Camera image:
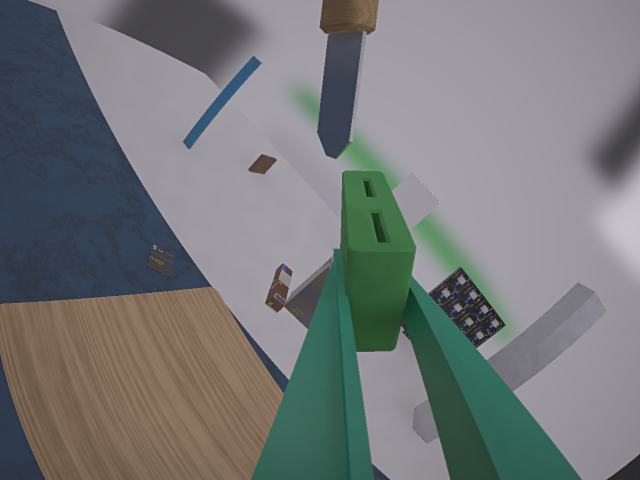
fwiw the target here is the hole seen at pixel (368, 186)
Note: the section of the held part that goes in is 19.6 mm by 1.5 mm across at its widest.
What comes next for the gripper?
Swing the held part's rear end 6° left and 3° towards the camera, pivoting on its leading end. Twist it 38° clockwise, as seen from its rear end. Shift the held part 14.8 mm right and 4.3 mm away from the camera. Then guide it straight in.
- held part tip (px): [331, 157]
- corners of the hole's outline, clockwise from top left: [362, 178], [368, 178], [374, 196], [367, 196]
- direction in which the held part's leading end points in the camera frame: [-0.10, 0.89, 0.45]
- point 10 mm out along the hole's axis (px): [369, 163]
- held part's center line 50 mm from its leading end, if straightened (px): [331, 24]
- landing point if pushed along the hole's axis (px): [331, 189]
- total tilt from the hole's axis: 7°
